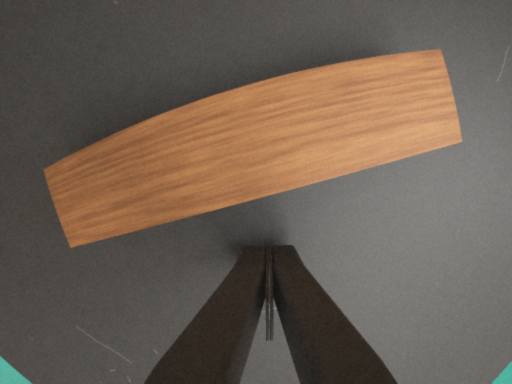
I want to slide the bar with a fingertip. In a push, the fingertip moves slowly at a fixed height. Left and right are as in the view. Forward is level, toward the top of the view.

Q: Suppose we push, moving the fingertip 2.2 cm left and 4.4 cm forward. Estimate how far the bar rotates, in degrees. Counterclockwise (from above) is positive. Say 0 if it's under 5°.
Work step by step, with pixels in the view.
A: The push goes from (268, 261) to (207, 147).
In the view, it goes mostly up.
The center of mass is at (241, 145).
The push's line passes left of the center of mass.
Pushing up, left of the center of mass, turns it clockwise.
Answer: -15
